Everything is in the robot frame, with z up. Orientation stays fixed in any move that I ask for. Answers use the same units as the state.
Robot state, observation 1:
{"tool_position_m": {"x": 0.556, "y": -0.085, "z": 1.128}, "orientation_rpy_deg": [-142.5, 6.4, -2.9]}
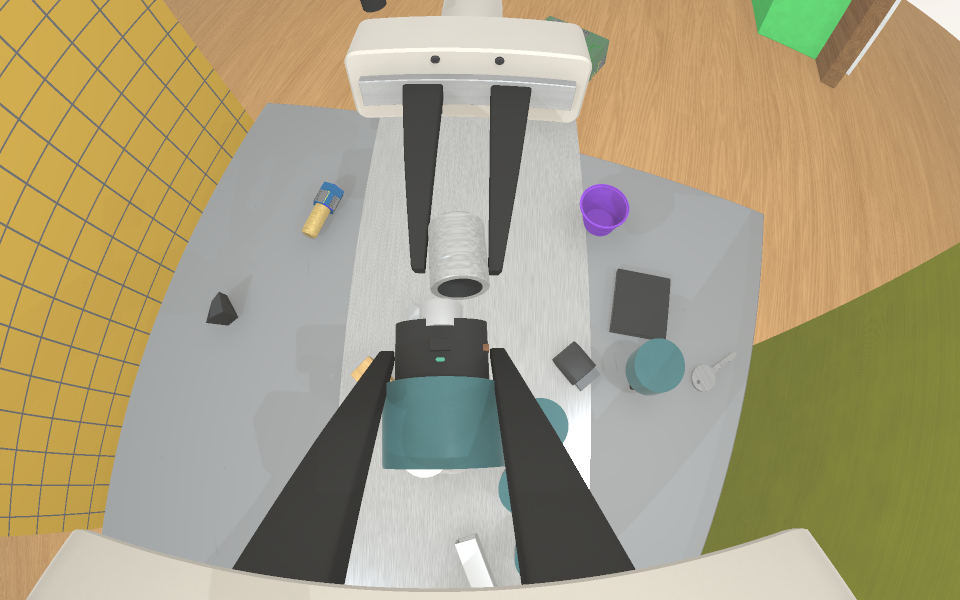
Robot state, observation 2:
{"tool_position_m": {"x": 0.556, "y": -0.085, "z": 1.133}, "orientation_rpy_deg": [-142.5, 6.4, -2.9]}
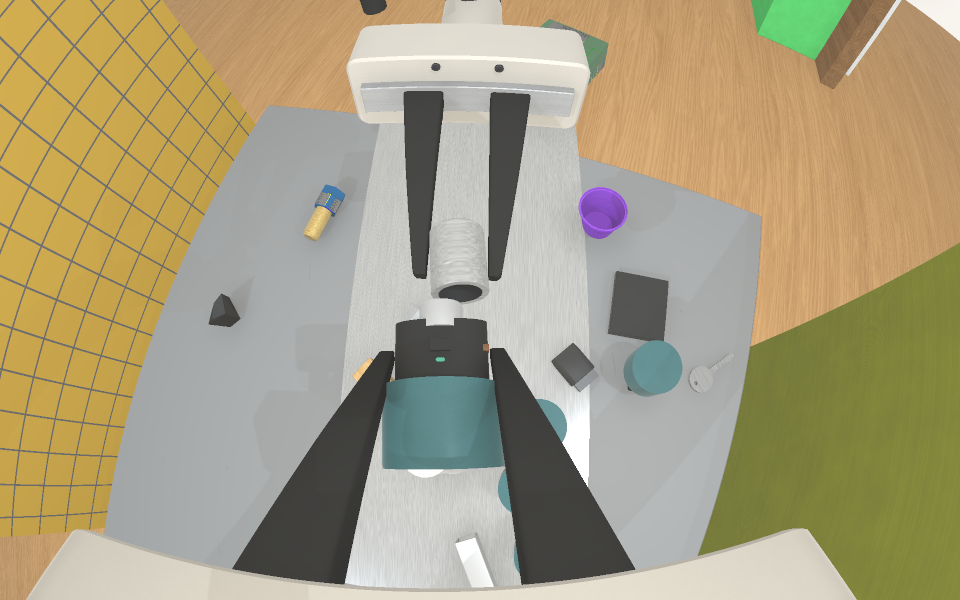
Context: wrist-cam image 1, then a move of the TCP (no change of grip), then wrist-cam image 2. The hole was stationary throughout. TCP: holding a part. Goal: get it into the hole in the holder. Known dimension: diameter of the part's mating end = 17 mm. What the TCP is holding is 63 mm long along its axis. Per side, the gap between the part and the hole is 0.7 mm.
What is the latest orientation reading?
[-142.5, 6.4, -2.9]
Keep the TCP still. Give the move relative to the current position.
{"x": 0.000, "y": 0.000, "z": 0.000}
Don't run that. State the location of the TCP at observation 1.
{"x": 0.556, "y": -0.085, "z": 1.128}
